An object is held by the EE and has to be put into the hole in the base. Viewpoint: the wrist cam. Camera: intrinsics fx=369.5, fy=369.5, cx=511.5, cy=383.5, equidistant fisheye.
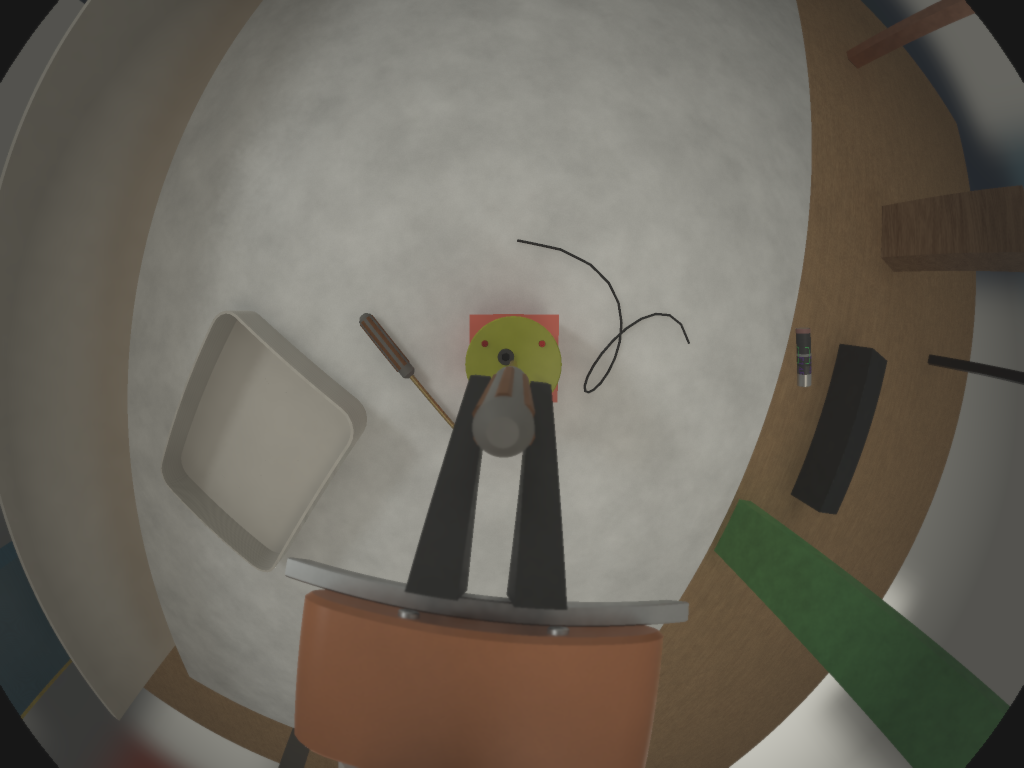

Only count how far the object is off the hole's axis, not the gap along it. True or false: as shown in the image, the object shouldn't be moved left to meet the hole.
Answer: False
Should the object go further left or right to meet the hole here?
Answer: left
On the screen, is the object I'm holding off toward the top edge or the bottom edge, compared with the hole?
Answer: bottom
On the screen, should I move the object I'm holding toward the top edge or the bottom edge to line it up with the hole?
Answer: top
